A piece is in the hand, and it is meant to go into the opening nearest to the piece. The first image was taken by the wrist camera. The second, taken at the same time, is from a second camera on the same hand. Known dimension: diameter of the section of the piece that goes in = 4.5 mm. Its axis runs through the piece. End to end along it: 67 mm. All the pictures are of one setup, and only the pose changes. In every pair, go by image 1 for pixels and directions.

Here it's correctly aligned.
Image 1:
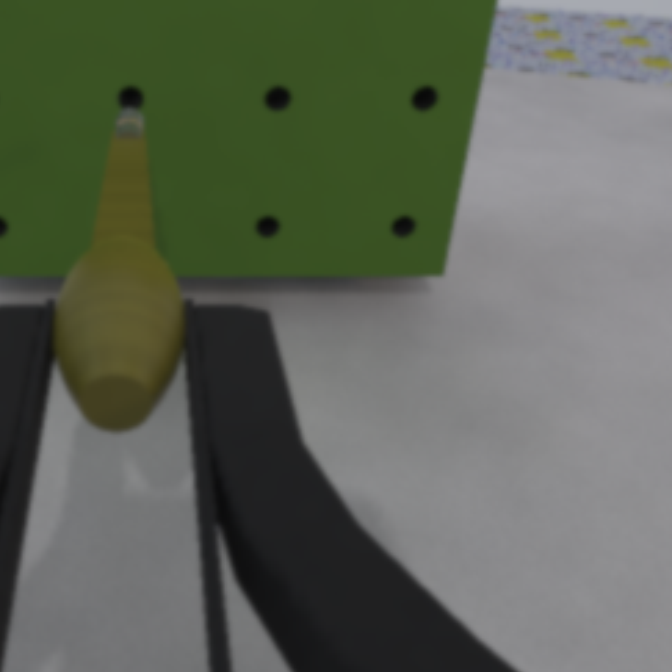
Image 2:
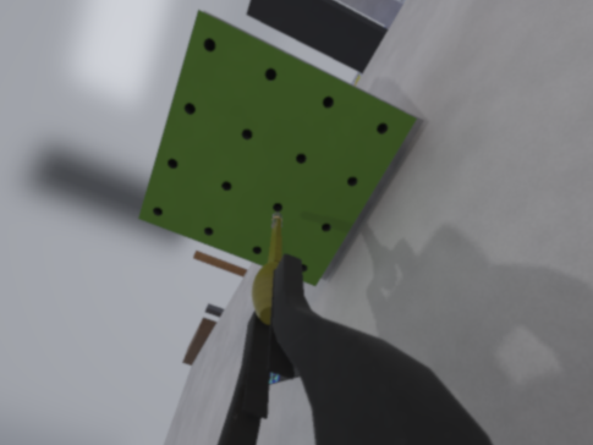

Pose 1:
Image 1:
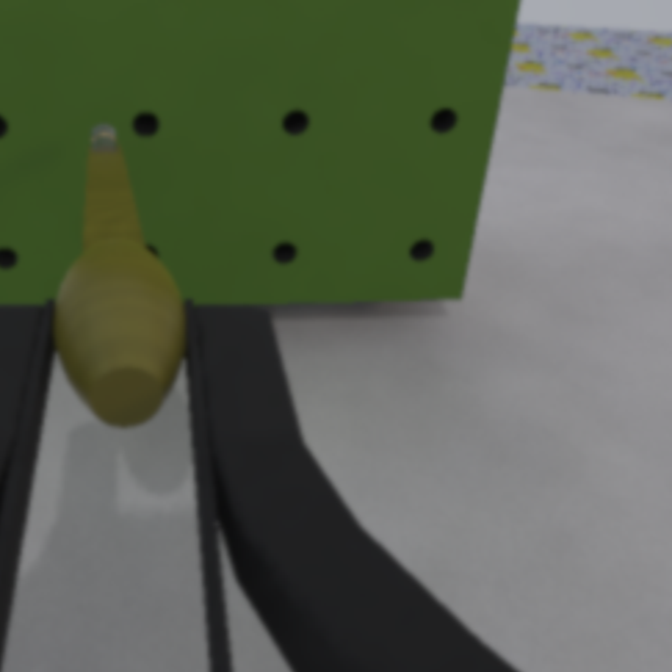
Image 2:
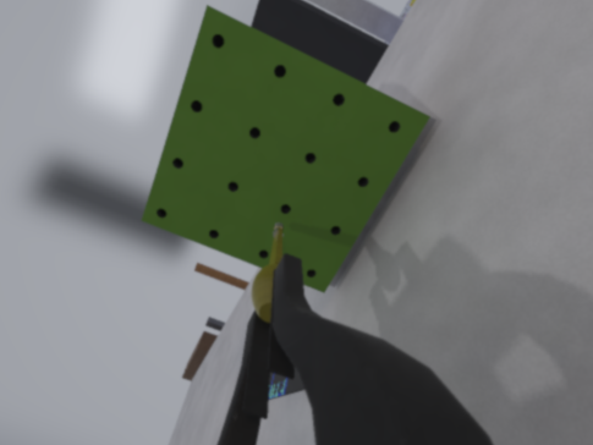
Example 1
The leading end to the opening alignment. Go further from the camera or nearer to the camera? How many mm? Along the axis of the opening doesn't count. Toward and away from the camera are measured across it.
Further, 0.2 mm
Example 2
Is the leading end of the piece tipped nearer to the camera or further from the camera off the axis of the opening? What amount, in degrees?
Further, 2°

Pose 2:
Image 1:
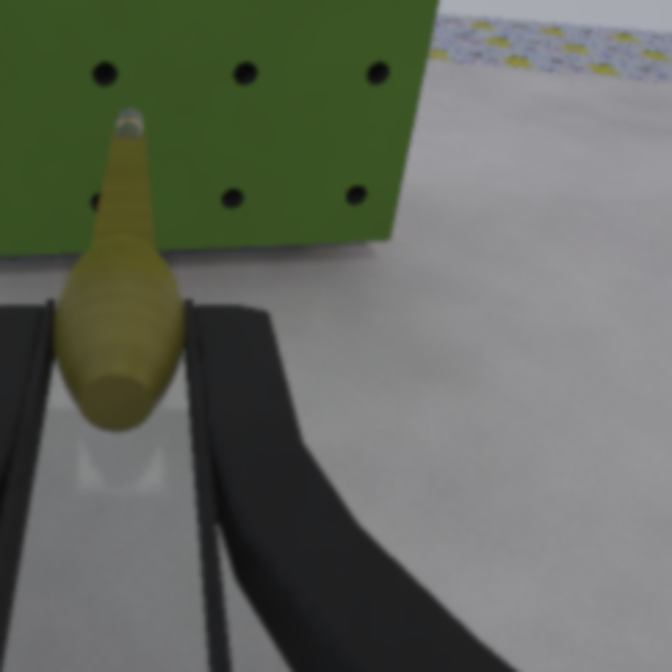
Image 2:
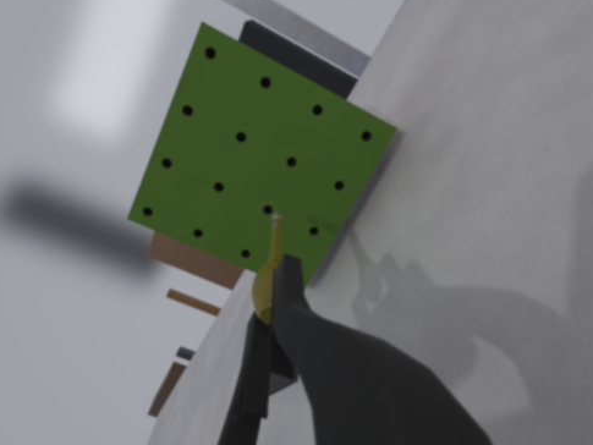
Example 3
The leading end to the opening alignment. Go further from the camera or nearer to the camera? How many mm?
Nearer, 4.2 mm
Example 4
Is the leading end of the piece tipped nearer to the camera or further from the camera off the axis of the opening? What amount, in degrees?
Further, 2°

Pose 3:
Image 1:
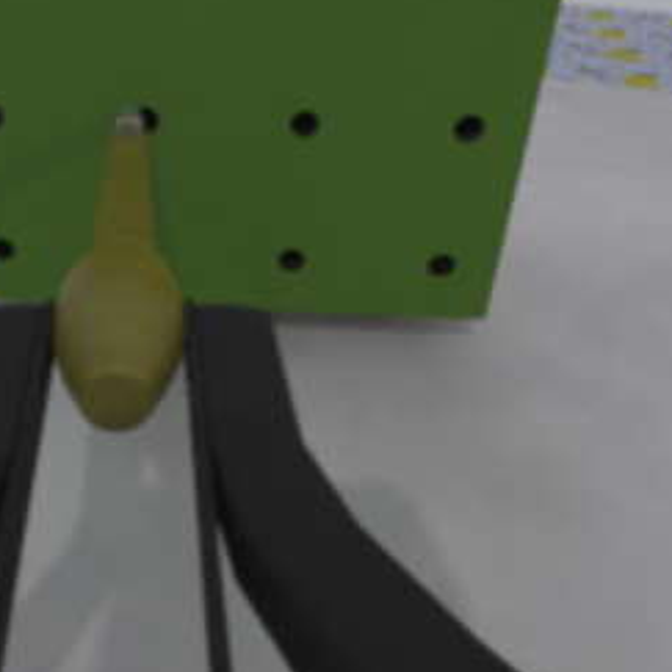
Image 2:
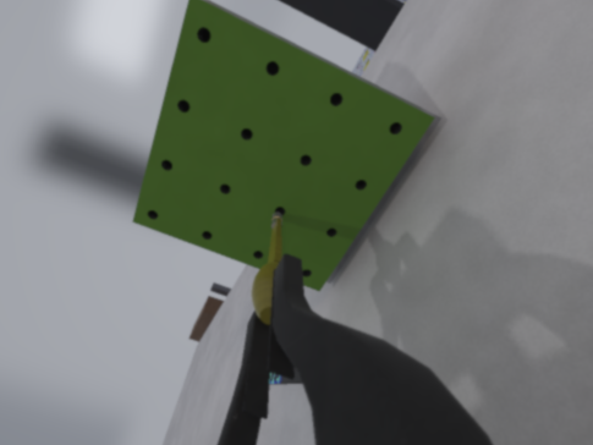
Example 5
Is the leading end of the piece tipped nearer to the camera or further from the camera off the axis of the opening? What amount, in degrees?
Further, 1°

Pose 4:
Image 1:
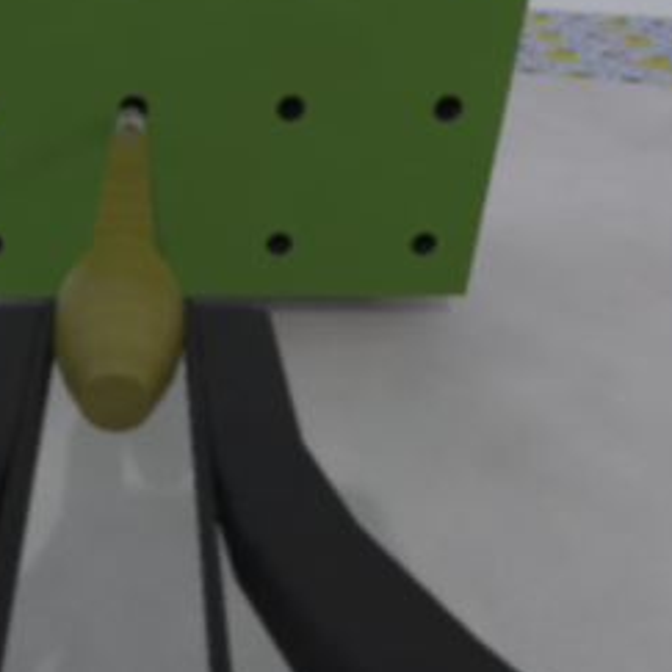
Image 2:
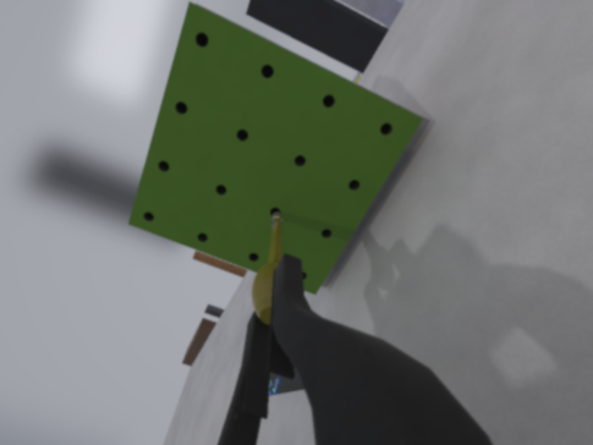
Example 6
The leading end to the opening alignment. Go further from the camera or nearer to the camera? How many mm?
Nearer, 1.4 mm
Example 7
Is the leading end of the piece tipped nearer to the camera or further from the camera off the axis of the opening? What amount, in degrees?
0°
